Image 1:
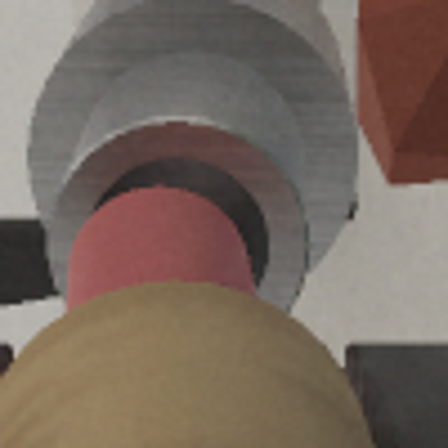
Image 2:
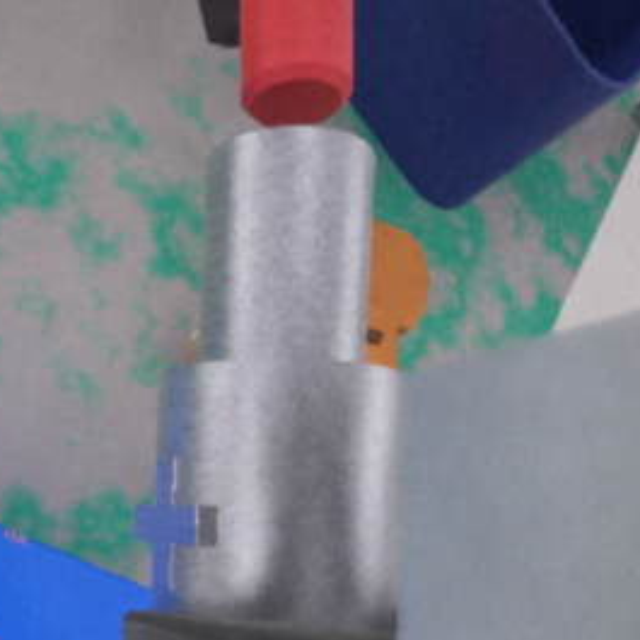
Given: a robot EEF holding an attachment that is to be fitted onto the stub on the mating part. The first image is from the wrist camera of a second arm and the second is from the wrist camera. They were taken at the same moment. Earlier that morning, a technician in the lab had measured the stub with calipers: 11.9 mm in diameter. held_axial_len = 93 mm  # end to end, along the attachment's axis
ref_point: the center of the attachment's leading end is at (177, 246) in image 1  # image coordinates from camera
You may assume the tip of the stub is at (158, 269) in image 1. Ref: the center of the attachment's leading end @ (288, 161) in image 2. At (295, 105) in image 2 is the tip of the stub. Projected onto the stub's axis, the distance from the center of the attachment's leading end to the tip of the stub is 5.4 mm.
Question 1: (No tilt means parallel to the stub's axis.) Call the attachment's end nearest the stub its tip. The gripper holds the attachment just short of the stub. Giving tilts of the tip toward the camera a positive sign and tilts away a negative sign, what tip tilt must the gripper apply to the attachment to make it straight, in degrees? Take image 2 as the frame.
-4°
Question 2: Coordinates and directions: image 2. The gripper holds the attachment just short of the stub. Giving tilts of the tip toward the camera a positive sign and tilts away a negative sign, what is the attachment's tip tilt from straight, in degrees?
+4°
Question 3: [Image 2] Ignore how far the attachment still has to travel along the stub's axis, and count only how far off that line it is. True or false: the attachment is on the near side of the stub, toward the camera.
False
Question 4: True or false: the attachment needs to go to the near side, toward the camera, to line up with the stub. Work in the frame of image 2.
True
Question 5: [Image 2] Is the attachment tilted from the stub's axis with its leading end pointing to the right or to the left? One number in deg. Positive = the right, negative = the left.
3
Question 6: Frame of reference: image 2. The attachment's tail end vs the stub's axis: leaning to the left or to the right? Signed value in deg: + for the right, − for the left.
-3
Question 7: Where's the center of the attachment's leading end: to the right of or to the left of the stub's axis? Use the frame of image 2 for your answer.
left
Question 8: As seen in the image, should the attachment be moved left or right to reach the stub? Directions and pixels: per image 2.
Right
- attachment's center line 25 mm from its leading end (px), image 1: (192, 158)
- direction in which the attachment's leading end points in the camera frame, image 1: [-0.05, 0.33, -0.94]
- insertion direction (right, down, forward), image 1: [0.04, 0.33, -0.94]
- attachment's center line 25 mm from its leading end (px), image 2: (278, 392)
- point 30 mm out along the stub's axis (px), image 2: (296, 383)
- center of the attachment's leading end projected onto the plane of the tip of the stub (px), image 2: (288, 112)
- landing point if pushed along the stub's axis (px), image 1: (180, 270)
